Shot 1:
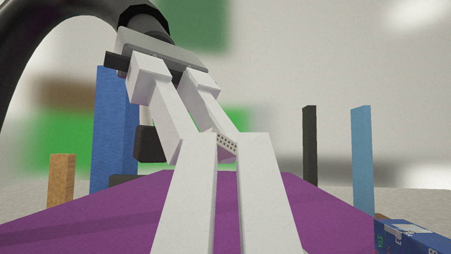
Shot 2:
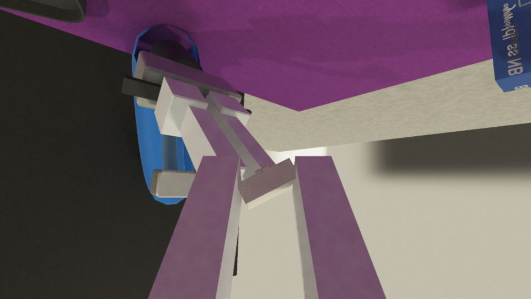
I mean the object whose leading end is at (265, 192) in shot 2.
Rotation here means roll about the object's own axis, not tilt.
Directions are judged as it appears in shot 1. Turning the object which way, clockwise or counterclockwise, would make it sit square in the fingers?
counterclockwise
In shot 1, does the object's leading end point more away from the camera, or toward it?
toward
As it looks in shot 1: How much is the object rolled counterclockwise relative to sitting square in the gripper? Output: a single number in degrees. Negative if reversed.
-28
